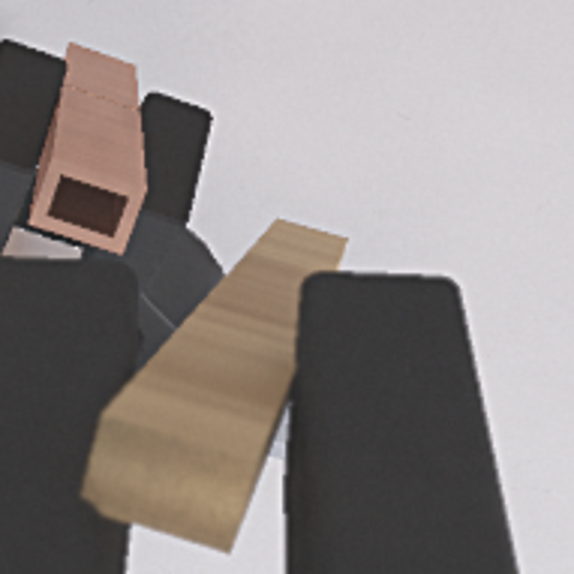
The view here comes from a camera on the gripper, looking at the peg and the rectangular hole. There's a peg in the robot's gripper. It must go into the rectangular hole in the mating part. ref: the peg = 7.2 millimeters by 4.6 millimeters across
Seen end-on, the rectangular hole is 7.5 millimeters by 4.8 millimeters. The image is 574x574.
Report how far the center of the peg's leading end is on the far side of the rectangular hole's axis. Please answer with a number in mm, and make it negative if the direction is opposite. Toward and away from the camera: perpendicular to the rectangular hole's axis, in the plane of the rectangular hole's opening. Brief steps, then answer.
Tip at (306, 250), rectangular hole at (87, 206)
Gap along the axis ≈ 11.2 mm
Pushed straight in, it lands at (291, 214)
Its miss has a component of 43.4 px to the far side
Scale that way ≈ 9.07 px/mm
Offset = 43.4 / 9.07 = 4.8 mm
So: +4.8
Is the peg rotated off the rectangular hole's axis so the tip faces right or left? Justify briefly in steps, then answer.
Tip at (306, 250)
50 mm back along its center line: (236, 367)
If it were straight, that would be at (414, 519)
The difference has a component of 151.1 px left
At about 16.12 px/mm, that's 151.1 / 16.12 = 9.4 mm
Its rear end leans asin(9.4 / 50) = 11° that way, so its tip points right
So: right
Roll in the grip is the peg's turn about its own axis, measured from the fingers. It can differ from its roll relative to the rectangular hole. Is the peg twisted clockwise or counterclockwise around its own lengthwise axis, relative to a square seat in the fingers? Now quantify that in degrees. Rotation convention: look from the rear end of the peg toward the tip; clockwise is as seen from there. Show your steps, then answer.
Across its tip, its midline runs from (270, 240) to (342, 260)
Square in the fingers, that would run from (269, 247) to (343, 252)
So it's rolled about 12° clockwise
So: 12 deg clockwise
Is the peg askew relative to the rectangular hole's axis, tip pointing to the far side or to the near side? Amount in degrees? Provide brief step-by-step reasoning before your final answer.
Tip at (306, 250)
50 mm back along its center line: (236, 367)
If it were straight, that would be at (414, 519)
The difference has a component of 163.3 px to the near side
At about 14.22 px/mm, that's 163.3 / 14.22 = 11.5 mm
Its rear end leans asin(11.5 / 50) = 13° that way, so its tip points to the far side
So: 13 deg to the far side
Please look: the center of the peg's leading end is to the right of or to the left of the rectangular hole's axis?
right
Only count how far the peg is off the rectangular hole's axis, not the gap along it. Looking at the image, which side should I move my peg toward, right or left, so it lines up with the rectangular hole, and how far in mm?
Left, 20.9 mm
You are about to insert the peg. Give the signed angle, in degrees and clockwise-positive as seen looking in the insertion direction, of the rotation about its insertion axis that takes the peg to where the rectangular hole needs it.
+6°
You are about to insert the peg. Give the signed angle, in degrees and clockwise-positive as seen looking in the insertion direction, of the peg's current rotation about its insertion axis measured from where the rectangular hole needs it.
-6°
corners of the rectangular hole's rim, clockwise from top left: (60, 174), (129, 197), (113, 238), (46, 216)
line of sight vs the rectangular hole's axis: 18 deg
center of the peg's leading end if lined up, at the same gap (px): (85, 242)
